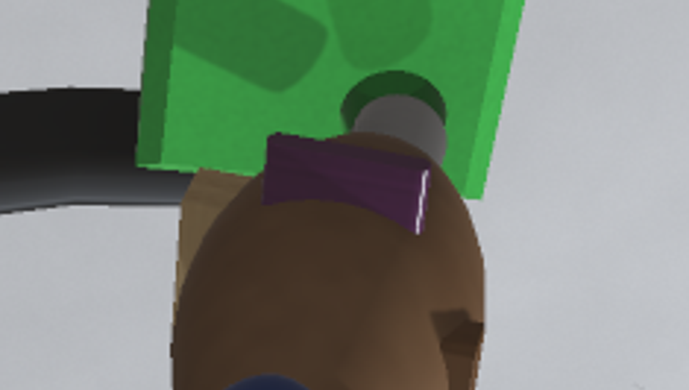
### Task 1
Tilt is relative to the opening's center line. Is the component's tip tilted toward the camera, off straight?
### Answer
No.
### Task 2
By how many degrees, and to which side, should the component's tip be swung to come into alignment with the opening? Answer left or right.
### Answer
11 degrees, left
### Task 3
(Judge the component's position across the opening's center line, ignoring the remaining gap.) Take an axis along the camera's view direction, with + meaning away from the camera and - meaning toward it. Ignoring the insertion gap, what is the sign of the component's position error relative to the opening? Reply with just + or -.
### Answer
-
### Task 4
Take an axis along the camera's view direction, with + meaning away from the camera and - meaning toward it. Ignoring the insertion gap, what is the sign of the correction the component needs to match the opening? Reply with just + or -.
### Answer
+
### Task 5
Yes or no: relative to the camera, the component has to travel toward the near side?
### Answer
No
